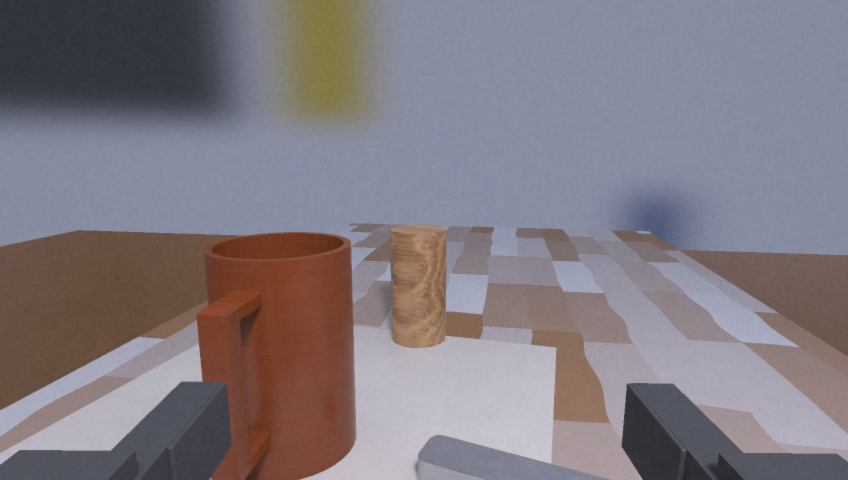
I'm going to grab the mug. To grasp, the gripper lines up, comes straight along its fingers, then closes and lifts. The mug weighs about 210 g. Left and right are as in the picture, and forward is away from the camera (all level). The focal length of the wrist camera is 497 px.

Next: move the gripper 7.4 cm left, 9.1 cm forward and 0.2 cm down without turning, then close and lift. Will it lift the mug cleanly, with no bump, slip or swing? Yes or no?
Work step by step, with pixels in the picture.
Open fingertips: [137, 302] and [363, 302]
Their height above the table: 8.6 cm
Way in: clear.
The fingers overlap it by 2.8 cm from their tips.
Width at the pads: 1.4 cm
Once gripped, the pads press on it head-on.
Weight: about 210 g
Center of mass: [280, 361]
The pads can hold that.
Answer: Yes
